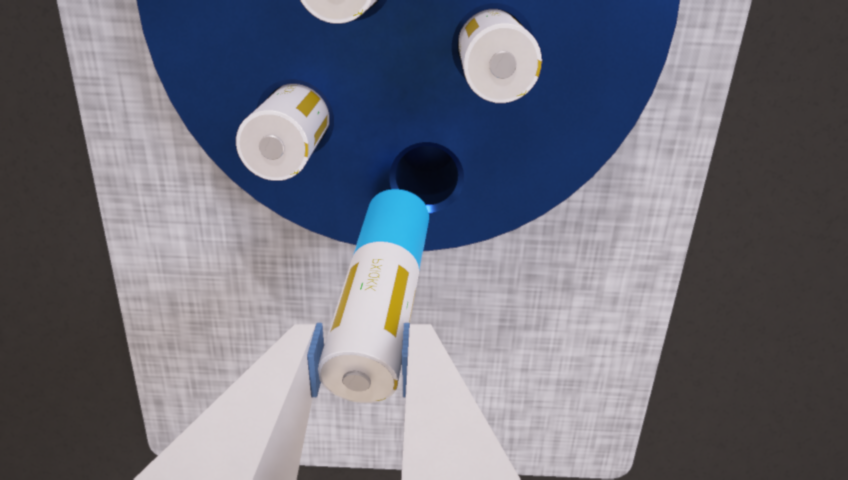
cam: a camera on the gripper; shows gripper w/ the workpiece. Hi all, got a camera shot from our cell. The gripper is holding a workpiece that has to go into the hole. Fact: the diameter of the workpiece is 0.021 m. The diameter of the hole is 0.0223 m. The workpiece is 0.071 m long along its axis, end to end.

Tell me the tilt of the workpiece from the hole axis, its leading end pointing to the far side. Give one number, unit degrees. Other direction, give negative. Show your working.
Leading end at (398, 214)
50 mm back along its center line: (371, 321)
If it were straight, that would be at (388, 287)
The difference has a component of 38.2 px to the far side
At about 3.11 px/mm, that's 38.2 / 3.11 = 12.3 mm
Its back end leans asin(12.3 / 50) = 14° that way, so its leading end points to the near side
So: -14

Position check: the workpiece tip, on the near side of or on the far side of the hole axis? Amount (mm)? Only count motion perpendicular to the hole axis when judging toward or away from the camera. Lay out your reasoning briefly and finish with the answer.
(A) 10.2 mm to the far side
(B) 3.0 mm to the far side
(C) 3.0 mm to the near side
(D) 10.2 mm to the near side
Leading end at (398, 214), hole at (426, 178)
Gap along the axis ≈ 10.2 mm
Pushed straight in, it lands at (400, 202)
Its miss has a component of 26.9 px to the far side
Scale that way ≈ 2.64 px/mm
Offset = 26.9 / 2.64 = 10.2 mm
So: A

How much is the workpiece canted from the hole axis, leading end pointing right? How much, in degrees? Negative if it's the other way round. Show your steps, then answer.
Leading end at (398, 214)
50 mm back along its center line: (371, 321)
If it were straight, that would be at (388, 287)
The difference has a component of 14.6 px left
At about 3.65 px/mm, that's 14.6 / 3.65 = 4.0 mm
Its back end leans asin(4.0 / 50) = 5° that way, so its leading end points right
So: 5
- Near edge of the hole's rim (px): (429, 147)
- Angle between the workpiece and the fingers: 16 degrees
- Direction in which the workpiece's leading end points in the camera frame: [0.12, -0.63, 0.77]
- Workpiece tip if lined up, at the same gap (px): (426, 188)
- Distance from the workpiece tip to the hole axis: 13.3 mm
